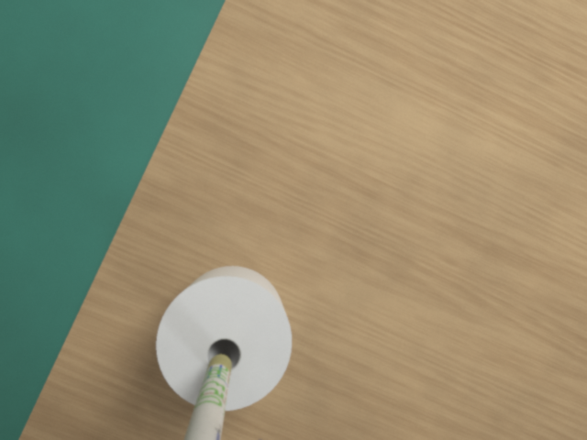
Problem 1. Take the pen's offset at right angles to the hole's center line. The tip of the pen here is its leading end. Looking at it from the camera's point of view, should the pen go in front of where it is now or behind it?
front
